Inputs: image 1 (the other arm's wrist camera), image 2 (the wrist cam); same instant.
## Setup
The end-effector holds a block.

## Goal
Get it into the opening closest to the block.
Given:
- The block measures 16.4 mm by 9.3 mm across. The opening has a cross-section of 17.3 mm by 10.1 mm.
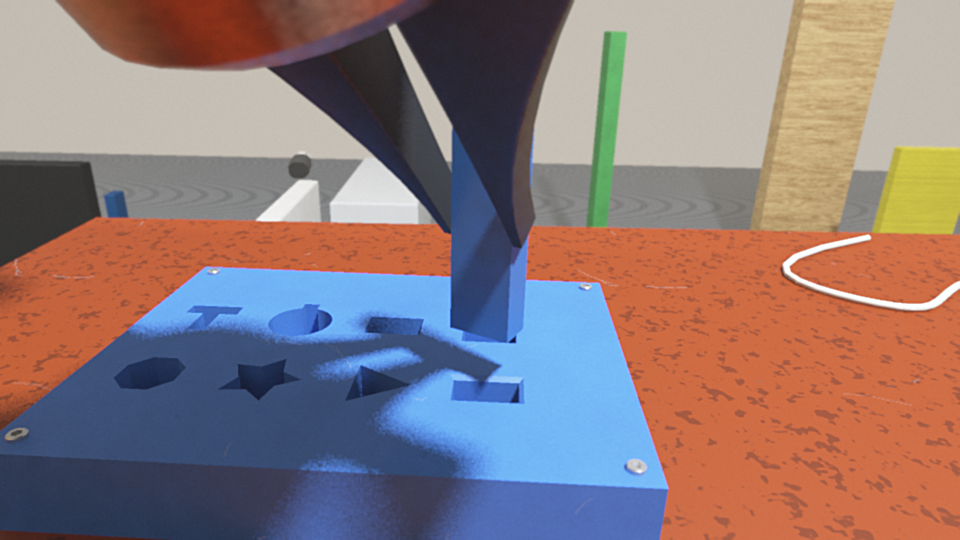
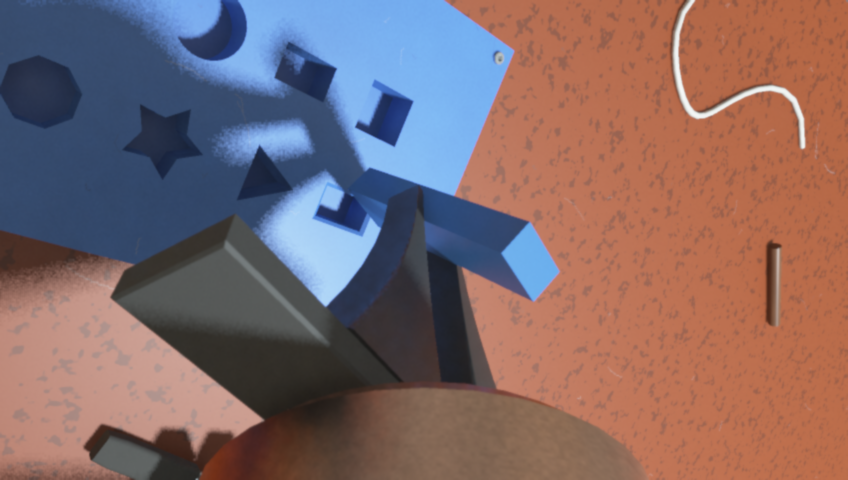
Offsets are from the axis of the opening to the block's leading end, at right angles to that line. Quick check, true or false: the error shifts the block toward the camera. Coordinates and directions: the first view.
False
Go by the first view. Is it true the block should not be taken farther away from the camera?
Yes
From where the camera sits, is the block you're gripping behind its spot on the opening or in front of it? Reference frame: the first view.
Behind
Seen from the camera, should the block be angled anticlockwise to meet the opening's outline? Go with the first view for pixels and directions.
Yes
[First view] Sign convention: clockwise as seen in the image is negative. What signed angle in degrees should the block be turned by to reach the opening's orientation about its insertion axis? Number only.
26.0
